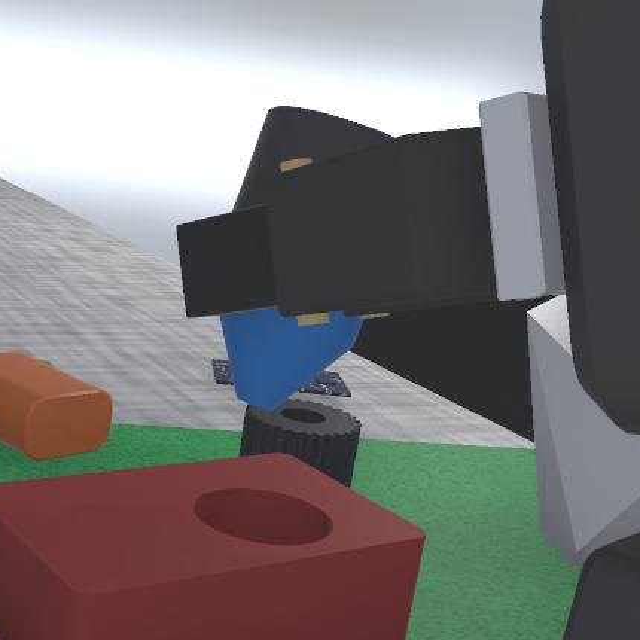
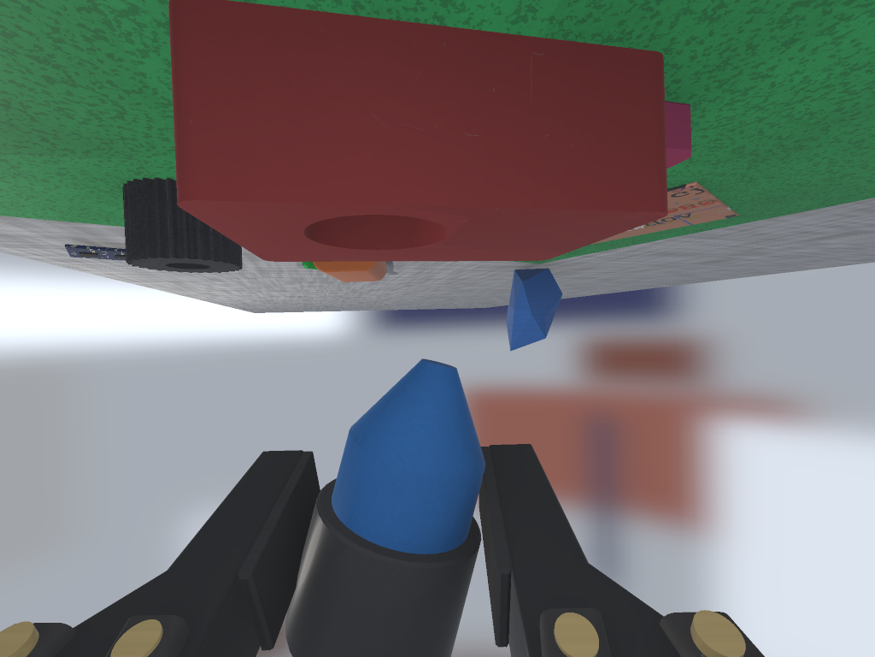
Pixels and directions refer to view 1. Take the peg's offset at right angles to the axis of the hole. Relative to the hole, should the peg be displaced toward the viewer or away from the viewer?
Away from the viewer

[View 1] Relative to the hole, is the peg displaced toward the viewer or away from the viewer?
Toward the viewer

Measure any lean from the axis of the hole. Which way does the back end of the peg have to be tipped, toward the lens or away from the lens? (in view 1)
Toward the lens

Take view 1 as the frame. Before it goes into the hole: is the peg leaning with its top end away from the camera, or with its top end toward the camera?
away

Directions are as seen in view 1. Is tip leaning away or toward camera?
toward

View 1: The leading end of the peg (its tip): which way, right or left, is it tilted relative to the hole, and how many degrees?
Left, 12°

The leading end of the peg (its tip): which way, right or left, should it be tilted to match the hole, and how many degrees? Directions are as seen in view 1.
Right, 12°

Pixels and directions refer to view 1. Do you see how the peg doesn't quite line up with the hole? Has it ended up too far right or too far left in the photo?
It's ended up too far left.

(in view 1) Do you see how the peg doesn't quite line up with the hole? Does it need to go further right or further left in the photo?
It needs to go further right.

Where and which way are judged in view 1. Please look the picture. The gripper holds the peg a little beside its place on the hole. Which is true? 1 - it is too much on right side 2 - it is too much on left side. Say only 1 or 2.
2
